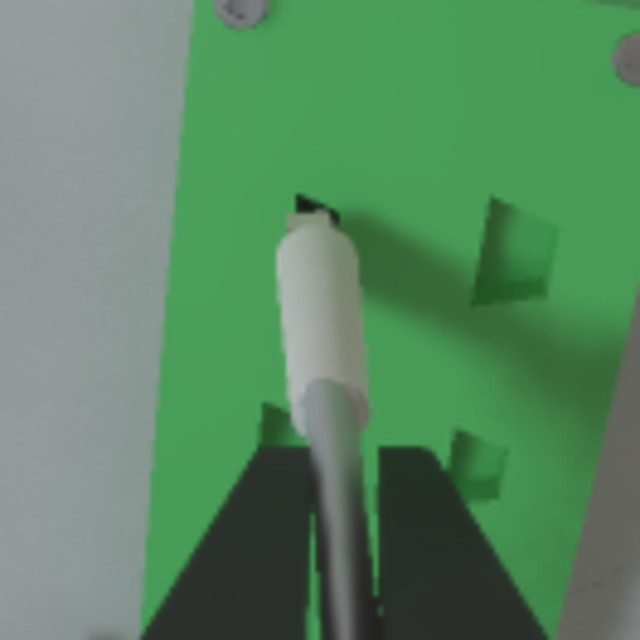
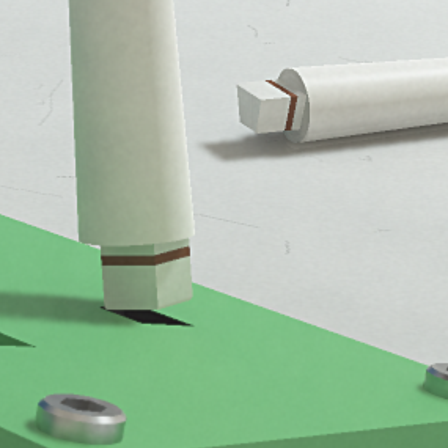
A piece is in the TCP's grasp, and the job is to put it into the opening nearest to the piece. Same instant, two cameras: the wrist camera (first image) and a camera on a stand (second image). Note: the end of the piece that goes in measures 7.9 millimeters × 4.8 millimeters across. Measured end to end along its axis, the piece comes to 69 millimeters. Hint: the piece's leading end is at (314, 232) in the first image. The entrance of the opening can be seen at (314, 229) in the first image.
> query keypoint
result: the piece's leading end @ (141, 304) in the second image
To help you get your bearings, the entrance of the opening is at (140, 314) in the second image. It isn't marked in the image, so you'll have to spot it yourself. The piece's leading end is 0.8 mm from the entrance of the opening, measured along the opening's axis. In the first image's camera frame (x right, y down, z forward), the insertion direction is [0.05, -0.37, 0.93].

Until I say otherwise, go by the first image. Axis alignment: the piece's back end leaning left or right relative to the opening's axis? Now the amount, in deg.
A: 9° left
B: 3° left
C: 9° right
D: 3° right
C
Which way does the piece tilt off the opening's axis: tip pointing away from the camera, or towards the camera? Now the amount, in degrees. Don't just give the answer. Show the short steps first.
Tip at (314, 232)
50 mm back along its center line: (342, 535)
If it were straight, that would be at (272, 443)
The difference has a component of 85.9 px away from the camera
At about 9.48 px/mm, that's 85.9 / 9.48 = 9.1 mm
Its back end leans asin(9.1 / 50) = 10° that way, so its tip points towards the camera
Final answer: towards, 10°
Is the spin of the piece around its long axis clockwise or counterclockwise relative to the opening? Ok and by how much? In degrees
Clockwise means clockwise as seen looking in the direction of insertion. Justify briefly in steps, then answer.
Across its tip, its midline runs from (294, 238) to (333, 227)
Matched to the opening, that would run from (294, 231) to (334, 234)
So it's rolled about 23° counterclockwise
Final answer: counterclockwise, 23°
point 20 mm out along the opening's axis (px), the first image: (301, 298)
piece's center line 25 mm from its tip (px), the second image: (121, 18)
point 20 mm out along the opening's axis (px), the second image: (181, 89)
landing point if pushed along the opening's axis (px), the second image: (139, 314)
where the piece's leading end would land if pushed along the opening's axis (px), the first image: (314, 230)
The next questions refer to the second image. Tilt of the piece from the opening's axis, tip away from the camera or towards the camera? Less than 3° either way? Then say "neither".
neither
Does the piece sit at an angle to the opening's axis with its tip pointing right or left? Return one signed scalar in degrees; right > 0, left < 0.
14
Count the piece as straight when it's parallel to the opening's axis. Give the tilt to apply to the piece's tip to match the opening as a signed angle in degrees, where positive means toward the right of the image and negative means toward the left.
-14°
